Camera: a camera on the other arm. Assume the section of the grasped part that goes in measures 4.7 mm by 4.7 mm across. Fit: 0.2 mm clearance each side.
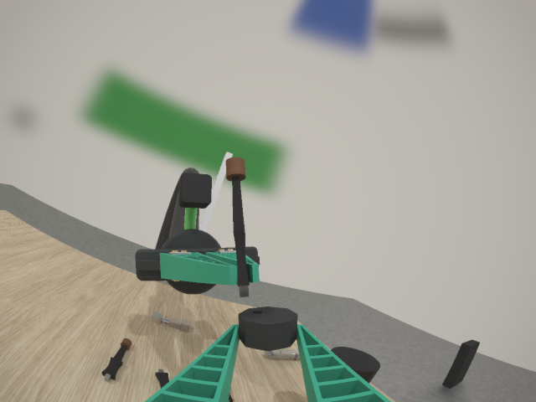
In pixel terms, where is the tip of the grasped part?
[244, 296]
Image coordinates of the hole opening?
[257, 312]
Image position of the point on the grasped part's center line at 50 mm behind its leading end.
[237, 201]
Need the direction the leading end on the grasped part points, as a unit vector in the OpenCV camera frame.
[0.10, 0.95, -0.29]
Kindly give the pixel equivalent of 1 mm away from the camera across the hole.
0.5
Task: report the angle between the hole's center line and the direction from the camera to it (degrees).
73 degrees
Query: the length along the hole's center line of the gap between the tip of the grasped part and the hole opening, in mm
14 mm
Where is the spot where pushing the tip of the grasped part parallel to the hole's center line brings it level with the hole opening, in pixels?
[245, 322]
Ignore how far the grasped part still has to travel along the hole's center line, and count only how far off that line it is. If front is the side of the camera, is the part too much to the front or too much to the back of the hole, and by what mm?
Too much to the front, 18 mm.
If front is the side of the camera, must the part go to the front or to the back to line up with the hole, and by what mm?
To the back, 18 mm.
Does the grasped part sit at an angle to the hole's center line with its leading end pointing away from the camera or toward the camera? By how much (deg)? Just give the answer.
Toward, 7 degrees
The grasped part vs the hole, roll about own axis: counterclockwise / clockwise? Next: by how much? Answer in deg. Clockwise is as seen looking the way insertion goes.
Can't tell exactly from this view: somewhere between 27 degrees clockwise and 22 degrees counterclockwise. I'd look again from closer, or from another side.
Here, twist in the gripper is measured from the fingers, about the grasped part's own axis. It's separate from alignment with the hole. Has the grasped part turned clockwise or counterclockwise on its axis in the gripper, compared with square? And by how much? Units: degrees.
Can't tell exactly from this view: probably between 49 degrees clockwise and 0 degrees. A closer look or another angle would help.
